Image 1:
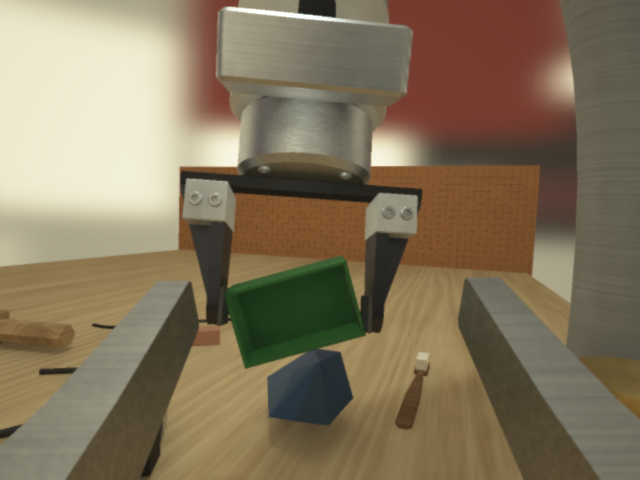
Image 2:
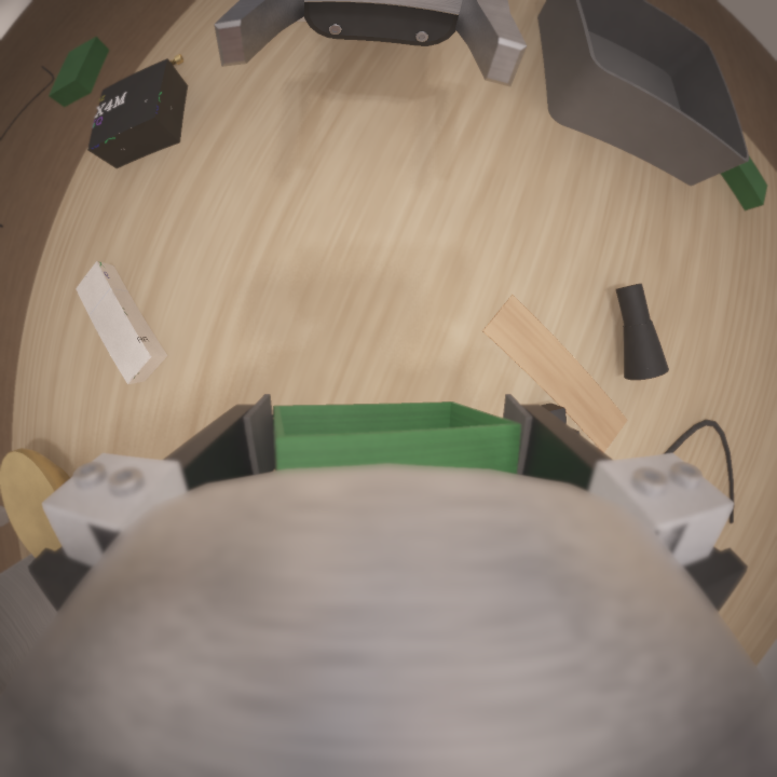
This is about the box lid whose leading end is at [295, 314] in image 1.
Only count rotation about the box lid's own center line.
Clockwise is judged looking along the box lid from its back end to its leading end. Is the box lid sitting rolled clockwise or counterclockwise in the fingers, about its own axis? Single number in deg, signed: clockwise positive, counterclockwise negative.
19.0
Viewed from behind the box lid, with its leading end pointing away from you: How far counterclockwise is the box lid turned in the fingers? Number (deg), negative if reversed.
-19.0
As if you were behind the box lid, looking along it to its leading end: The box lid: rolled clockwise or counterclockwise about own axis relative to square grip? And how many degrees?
clockwise, 19.0°
